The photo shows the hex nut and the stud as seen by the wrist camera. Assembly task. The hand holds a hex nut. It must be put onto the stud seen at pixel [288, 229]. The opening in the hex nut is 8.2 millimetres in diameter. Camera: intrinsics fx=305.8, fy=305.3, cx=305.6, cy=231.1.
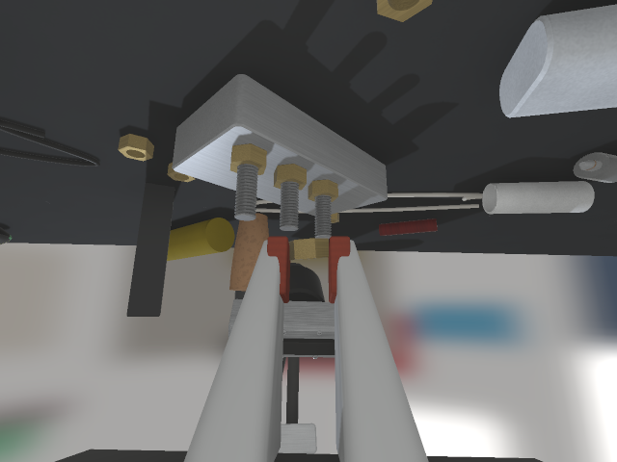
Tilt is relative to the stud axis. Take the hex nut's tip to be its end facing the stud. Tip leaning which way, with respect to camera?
Toward the camera.
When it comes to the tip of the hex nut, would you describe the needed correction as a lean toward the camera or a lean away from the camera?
Away
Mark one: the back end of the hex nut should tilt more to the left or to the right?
left
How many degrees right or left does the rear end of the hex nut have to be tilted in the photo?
4° left.
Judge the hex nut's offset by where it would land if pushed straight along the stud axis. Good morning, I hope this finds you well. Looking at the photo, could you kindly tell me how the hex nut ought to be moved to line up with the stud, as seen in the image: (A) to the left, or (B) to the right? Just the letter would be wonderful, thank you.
A
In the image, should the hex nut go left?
Yes
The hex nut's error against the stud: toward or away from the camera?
Toward
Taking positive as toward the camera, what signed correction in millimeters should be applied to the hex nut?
-15 mm
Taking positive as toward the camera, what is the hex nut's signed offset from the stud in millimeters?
+15 mm
